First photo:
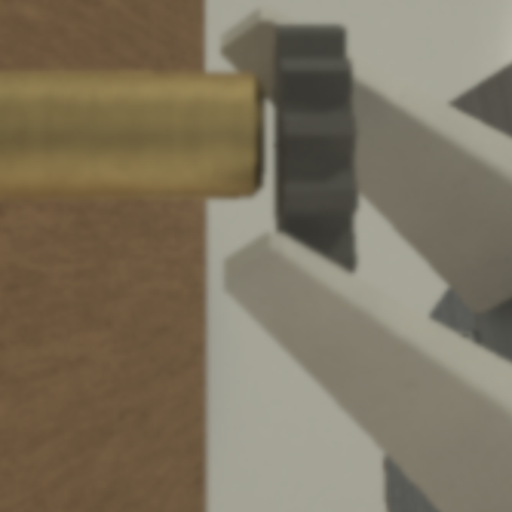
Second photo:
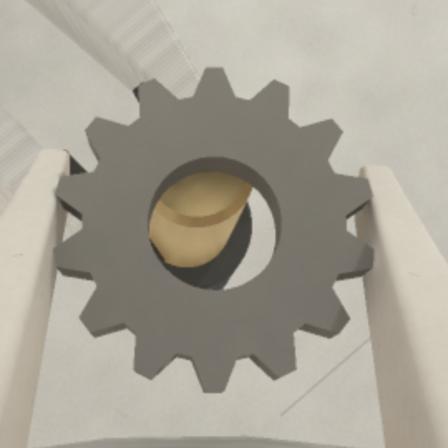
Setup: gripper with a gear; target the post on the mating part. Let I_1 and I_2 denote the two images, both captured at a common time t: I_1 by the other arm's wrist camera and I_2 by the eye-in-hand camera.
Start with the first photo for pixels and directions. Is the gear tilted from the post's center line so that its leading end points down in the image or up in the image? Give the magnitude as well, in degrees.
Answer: down, 1°
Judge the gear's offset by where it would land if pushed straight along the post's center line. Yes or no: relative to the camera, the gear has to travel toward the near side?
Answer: Yes
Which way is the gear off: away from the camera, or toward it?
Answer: away
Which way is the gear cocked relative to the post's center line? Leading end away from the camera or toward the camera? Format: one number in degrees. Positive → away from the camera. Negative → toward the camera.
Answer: +2
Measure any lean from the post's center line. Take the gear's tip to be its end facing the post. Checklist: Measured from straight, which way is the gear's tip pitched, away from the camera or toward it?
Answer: The tip is pitched 2° away from the camera.
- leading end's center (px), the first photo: (278, 173)
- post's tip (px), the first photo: (262, 135)
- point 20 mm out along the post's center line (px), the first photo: (450, 135)
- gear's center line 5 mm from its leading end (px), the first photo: (324, 172)
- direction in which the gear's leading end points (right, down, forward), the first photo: [-1.00, 0.02, -0.08]
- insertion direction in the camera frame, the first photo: [-0.99, 0.00, -0.12]
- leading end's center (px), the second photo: (212, 233)
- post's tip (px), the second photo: (197, 166)
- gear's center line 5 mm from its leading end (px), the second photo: (213, 225)
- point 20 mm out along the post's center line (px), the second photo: (204, 127)
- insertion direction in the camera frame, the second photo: [-0.04, 0.27, 0.96]
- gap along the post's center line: 2.2 mm
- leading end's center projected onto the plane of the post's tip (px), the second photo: (211, 236)
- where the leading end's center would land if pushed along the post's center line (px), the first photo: (258, 173)
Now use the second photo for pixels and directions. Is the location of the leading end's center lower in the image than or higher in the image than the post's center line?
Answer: lower
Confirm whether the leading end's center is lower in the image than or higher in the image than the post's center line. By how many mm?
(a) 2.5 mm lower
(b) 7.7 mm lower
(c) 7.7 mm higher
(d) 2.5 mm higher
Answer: b
